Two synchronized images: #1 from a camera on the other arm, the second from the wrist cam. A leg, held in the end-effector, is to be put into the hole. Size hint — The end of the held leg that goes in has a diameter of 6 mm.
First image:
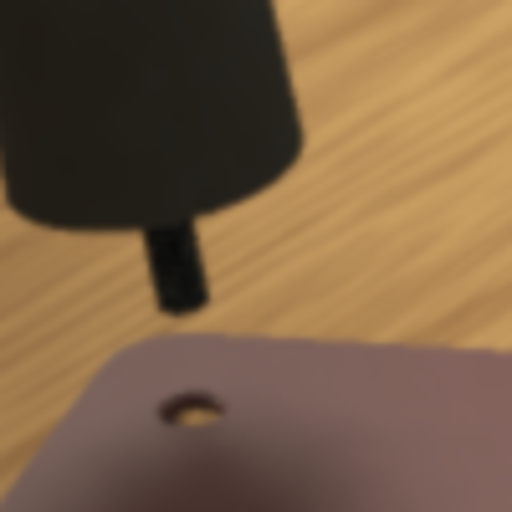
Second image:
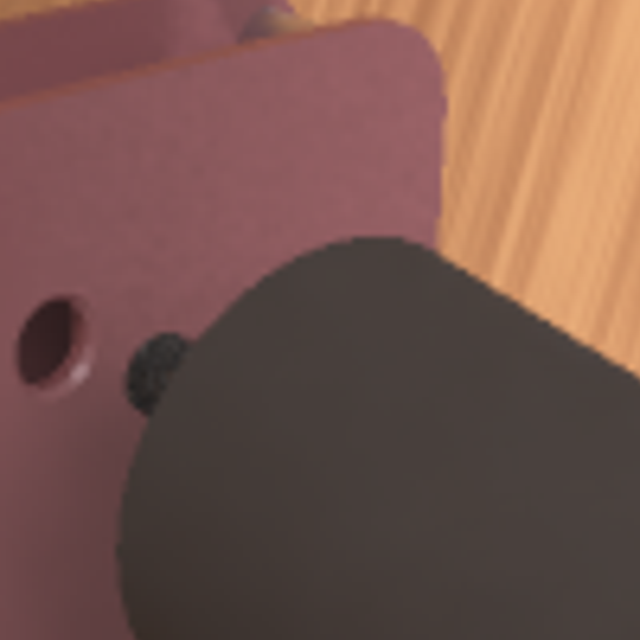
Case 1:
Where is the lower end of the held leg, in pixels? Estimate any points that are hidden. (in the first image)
(184, 303)

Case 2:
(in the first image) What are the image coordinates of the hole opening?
(191, 408)

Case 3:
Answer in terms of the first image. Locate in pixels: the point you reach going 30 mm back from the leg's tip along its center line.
(131, 49)

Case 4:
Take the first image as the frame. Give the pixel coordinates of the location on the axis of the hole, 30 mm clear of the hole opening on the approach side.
(166, 154)

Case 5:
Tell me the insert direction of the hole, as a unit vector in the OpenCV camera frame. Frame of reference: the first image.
[0.04, 0.92, 0.39]

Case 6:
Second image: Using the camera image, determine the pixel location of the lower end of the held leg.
(156, 370)

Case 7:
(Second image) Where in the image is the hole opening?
(57, 347)

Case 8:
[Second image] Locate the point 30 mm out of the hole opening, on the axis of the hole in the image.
(349, 484)

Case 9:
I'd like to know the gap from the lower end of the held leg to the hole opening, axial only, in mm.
11.7 mm

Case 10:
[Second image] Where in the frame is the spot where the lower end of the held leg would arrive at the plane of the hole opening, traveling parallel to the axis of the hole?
(52, 321)

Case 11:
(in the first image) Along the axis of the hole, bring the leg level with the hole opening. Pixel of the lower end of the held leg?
(193, 399)

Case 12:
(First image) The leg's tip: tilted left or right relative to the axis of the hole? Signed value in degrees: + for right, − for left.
6

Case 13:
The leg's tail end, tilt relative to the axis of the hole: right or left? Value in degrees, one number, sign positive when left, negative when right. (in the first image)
6

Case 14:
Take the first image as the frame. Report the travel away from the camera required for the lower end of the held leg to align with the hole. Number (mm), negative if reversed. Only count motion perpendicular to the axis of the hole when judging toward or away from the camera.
-2.1

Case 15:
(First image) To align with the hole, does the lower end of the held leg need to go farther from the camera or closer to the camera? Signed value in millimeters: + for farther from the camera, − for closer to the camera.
-2.1

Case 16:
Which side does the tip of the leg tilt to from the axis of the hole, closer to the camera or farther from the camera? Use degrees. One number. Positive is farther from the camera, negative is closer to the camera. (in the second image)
1
